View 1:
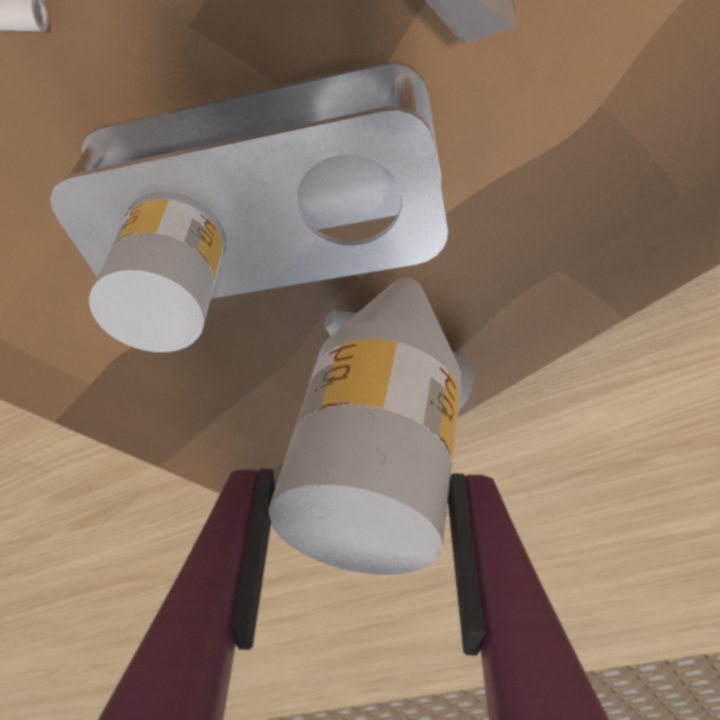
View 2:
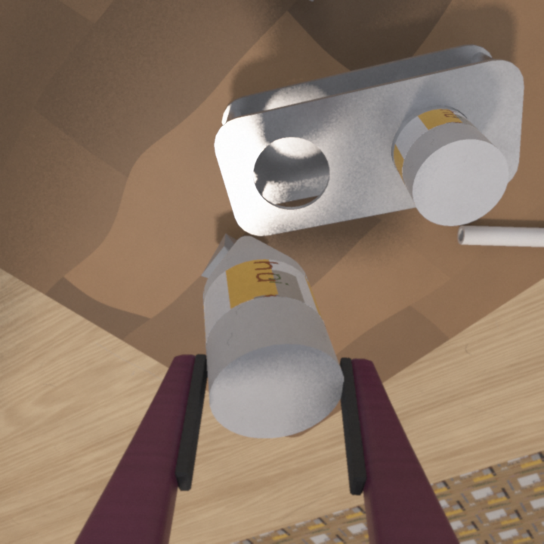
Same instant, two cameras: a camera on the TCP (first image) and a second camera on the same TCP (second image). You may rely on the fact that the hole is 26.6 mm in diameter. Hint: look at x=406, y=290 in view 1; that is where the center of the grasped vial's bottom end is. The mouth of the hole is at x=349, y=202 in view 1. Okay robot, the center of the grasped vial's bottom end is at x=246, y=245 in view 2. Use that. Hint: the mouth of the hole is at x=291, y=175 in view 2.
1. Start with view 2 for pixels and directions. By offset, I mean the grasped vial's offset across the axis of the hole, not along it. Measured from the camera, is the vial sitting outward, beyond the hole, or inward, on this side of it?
Outward

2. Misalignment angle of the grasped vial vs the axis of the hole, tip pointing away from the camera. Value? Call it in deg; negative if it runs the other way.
0.6
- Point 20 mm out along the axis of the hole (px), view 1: x=346, y=252
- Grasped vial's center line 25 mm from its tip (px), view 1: x=386, y=381
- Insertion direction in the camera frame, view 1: [0.02, -0.73, 0.68]
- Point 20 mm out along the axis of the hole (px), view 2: x=292, y=201
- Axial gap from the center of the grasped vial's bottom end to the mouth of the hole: 38.6 mm
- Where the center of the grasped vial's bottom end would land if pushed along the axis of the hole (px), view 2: x=253, y=188
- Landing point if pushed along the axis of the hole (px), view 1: x=402, y=186
